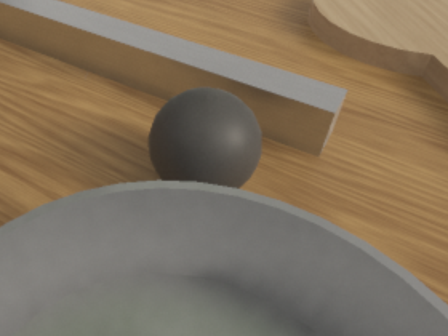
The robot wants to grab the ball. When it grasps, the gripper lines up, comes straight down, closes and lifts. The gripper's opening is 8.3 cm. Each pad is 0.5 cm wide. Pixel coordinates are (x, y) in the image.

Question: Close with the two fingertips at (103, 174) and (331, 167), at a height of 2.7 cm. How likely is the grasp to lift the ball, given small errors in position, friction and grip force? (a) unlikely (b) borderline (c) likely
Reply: a
